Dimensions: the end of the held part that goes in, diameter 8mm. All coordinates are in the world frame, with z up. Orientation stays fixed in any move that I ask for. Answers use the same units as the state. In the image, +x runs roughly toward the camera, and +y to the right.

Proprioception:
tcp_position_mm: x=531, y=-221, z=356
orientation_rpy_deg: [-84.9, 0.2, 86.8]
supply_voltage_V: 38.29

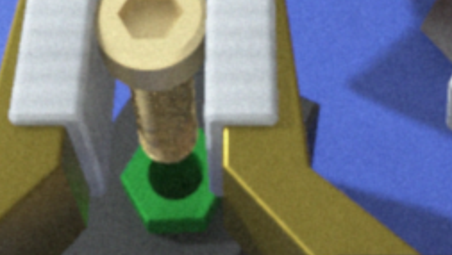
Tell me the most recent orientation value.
[-84.9, 0.2, 86.8]
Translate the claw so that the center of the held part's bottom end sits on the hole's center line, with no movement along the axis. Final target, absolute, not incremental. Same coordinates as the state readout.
x=529, y=-221, z=356
